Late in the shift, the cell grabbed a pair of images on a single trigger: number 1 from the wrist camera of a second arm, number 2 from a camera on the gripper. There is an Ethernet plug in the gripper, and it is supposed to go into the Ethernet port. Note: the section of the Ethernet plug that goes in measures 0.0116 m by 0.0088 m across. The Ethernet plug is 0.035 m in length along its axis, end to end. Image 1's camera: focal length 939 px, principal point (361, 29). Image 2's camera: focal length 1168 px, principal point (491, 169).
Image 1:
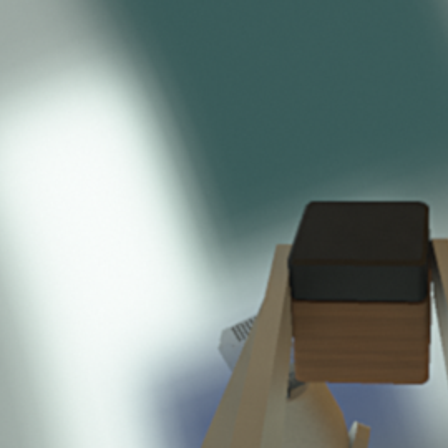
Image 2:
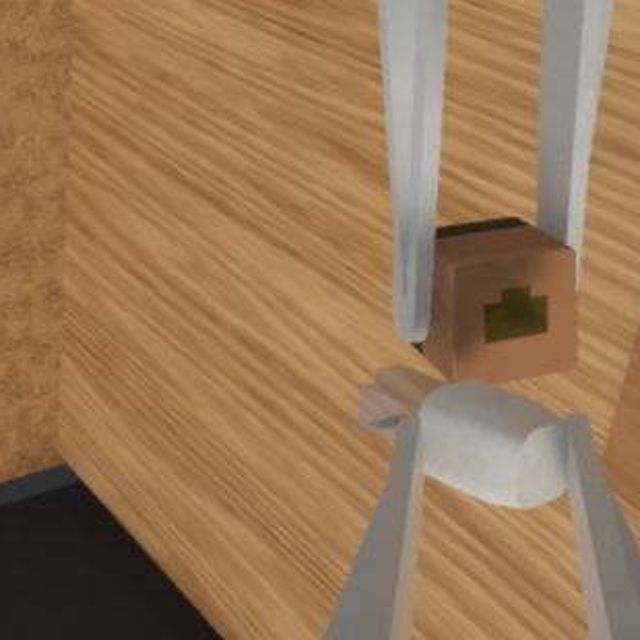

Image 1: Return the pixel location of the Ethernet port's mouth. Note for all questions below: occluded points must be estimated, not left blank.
(367, 345)
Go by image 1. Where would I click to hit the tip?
(245, 327)
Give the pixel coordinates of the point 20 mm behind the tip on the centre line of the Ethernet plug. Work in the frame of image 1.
(291, 406)
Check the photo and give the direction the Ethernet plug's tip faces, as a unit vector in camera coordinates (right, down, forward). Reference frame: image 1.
[-0.44, -0.87, -0.22]
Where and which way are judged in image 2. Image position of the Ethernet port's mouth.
(516, 319)
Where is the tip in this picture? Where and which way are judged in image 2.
(384, 398)
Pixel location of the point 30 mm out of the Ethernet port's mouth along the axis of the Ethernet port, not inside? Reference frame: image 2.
(599, 381)
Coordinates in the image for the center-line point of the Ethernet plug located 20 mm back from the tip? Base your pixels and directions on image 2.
(472, 434)
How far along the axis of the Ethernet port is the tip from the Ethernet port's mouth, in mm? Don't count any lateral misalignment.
3 mm
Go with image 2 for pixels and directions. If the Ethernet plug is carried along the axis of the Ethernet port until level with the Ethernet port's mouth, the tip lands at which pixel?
(379, 392)
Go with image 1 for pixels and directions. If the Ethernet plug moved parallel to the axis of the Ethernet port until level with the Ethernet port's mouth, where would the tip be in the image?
(244, 315)
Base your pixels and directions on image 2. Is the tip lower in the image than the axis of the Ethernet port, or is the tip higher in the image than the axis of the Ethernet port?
Lower
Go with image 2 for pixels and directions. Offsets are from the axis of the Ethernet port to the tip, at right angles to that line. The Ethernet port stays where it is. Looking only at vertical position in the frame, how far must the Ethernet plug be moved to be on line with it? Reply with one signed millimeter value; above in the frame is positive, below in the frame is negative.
+9 mm
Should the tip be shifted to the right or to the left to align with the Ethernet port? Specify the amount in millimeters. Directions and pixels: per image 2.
25 mm right
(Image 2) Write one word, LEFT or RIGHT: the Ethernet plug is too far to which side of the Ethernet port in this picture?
LEFT
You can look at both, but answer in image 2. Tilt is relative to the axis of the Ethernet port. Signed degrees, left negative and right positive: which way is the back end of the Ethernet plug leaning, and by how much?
+24°
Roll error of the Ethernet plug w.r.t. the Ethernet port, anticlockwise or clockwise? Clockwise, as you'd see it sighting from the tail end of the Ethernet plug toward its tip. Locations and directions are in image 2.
Clockwise
